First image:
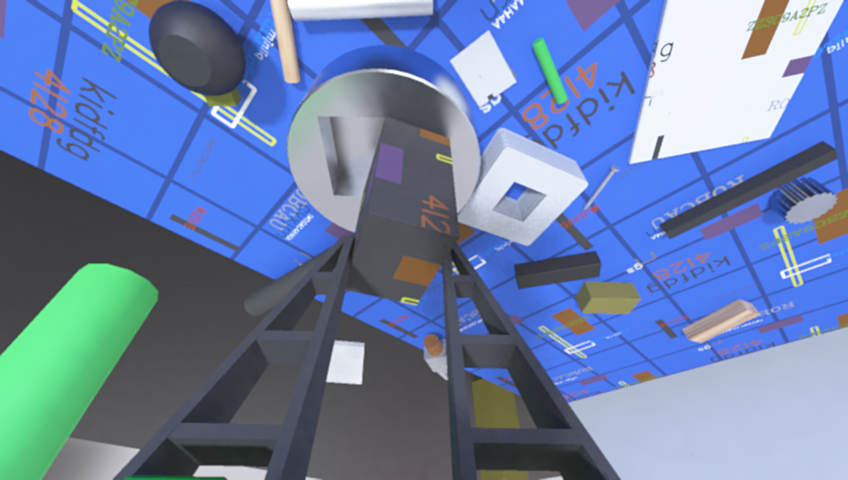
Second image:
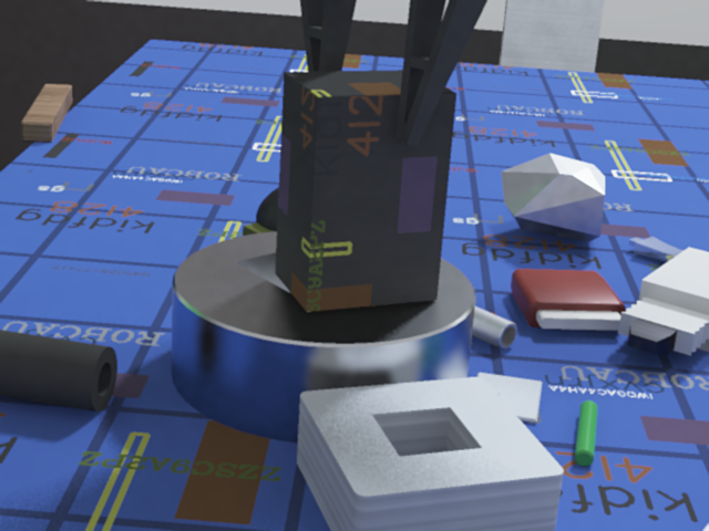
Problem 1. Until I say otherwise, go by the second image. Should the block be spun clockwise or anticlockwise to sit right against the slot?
anticlockwise
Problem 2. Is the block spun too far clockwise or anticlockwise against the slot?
clockwise
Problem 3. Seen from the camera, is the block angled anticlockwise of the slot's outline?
No
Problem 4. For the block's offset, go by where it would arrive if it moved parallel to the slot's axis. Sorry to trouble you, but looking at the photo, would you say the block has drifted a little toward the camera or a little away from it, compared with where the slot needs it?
toward
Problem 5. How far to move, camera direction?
17.3 mm away from the camera.
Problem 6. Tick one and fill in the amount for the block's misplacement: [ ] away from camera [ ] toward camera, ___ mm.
Toward camera, 17.3 mm
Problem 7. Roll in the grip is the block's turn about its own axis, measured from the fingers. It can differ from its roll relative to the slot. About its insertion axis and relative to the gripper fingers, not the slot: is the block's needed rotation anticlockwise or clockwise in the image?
anticlockwise
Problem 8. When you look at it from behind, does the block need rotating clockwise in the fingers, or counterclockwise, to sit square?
counterclockwise
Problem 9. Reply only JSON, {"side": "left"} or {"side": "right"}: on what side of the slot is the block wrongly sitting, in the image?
{"side": "right"}
